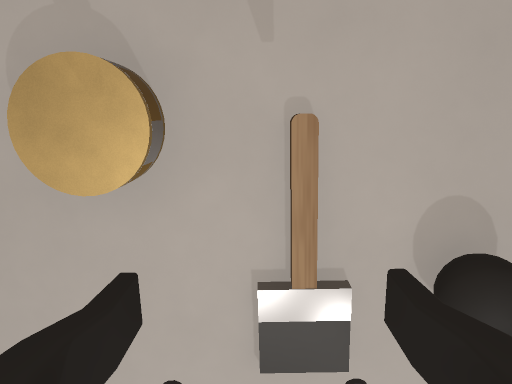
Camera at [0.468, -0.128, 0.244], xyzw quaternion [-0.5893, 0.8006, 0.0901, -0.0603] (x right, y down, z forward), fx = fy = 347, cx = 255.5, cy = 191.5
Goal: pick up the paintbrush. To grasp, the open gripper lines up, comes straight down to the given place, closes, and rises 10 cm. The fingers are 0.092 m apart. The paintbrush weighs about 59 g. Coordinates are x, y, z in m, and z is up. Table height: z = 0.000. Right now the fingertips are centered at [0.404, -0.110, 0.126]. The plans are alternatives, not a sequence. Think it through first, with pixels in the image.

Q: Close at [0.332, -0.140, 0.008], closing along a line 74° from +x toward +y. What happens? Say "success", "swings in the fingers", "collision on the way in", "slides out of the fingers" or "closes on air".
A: Open fingertips: [266, 291] and [390, 289]
Their height above the table: 0.008 m
Way in: a finger hits the paintbrush at [258, 308].
Answer: collision on the way in

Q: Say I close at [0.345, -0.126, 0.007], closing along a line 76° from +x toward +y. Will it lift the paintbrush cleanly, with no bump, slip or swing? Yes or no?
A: Open fingertips: [244, 282] and [368, 276]
Their height above the table: 0.007 m
Way in: clear.
The fingers overlap it by 0.006 m from their tips.
Width at the pads: 0.068 m
Once gripped, the pads press on it head-on.
Weight: about 59 g
Center of mass: [303, 286], 0.002 m horizontally from the middle of where it's gripped
The pads can hold that.
Answer: Yes

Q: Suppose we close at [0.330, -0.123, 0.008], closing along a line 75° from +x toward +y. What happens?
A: Open fingertips: [245, 301] and [368, 297]
Their height above the table: 0.008 m
Way in: clear.
The fingers overlap it by 0.005 m from their tips.
Width at the pads: 0.068 m
Once gripped, the pads press on it head-on.
Weight: about 59 g
Center of mass: [303, 286], 0.007 m horizontally from the middle of where it's gripped
The pads can hold that.
Answer: It's held firmly, and lifts cleanly.

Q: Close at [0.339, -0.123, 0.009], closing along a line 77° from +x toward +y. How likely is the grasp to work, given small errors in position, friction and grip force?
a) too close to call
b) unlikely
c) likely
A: Open fingertips: [241, 292] and [366, 284]
Their height above the table: 0.009 m
Way in: clear.
The fingers overlap it by 0.004 m from their tips.
Width at the pads: 0.068 m
Once gripped, the pads press on it head-on.
Weight: about 59 g
Center of mass: [303, 286], 0.002 m horizontally from the middle of where it's gripped
The pads can hold that.
Answer: c

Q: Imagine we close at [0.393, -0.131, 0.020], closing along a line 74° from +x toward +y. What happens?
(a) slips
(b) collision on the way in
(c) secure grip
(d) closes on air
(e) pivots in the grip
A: Open fingertips: [227, 224] and [364, 222]
Their height above the table: 0.020 m
Way in: clear.
Between the pads: nothing. They close 0.008 m short of it.
Answer: d
